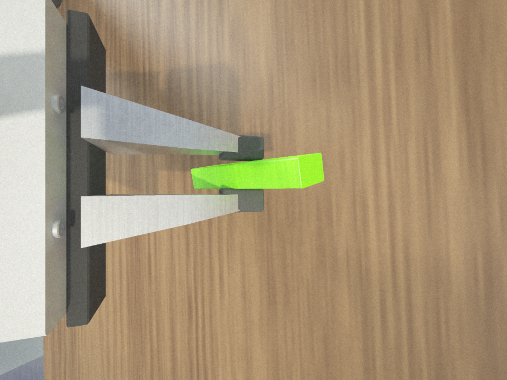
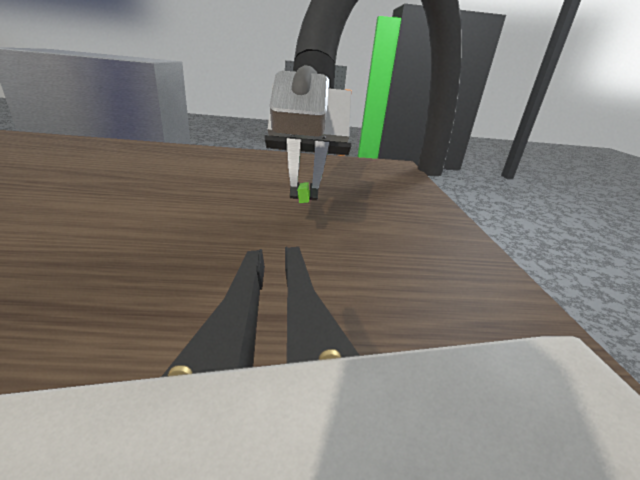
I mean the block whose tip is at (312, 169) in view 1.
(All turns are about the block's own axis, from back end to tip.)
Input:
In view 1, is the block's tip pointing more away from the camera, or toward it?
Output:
toward

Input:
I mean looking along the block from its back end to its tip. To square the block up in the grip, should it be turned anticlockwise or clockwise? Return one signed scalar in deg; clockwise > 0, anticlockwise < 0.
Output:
-11

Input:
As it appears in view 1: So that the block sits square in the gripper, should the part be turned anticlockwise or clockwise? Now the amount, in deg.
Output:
11° clockwise

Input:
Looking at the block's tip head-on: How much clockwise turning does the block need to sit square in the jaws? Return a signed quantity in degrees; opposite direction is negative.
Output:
11
